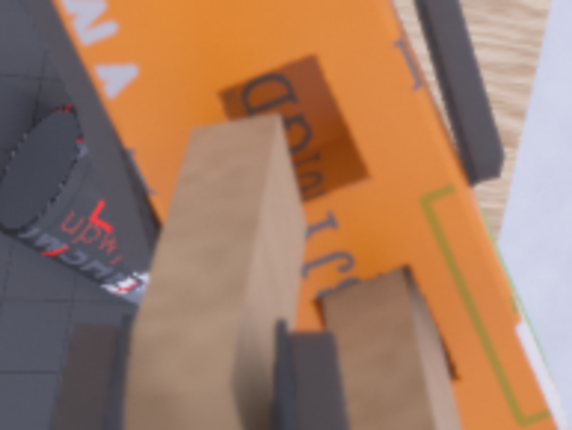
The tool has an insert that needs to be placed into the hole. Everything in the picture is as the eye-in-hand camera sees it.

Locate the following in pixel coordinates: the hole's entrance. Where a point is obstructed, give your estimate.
[293, 136]
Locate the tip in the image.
[249, 177]
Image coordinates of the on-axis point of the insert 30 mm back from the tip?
[210, 372]
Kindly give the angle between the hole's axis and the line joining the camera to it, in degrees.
23°
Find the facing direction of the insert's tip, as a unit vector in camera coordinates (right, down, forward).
[0.11, -0.32, 0.94]
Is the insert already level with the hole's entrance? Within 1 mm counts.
yes
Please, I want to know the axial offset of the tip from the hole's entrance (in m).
0.0007 m
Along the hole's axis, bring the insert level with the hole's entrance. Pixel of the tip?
[249, 174]
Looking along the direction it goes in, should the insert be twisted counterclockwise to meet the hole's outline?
Yes.
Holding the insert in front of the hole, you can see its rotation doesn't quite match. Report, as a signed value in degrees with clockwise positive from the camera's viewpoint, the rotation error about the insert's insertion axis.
+10 degrees
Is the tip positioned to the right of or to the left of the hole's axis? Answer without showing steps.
left
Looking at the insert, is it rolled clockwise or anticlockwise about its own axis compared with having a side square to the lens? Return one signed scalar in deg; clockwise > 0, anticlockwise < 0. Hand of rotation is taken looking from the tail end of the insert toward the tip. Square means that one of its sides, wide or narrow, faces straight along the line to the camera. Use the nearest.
-24
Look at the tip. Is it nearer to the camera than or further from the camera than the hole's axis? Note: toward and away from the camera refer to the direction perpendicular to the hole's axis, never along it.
further
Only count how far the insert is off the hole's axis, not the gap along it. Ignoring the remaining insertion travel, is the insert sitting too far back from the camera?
Yes.
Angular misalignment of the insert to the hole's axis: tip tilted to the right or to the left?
right
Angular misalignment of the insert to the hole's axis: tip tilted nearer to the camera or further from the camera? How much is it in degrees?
nearer, 2°
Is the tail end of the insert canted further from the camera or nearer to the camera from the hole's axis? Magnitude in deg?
further, 2°
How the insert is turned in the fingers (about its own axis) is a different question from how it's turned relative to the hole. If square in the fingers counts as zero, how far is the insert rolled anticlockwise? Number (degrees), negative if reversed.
15
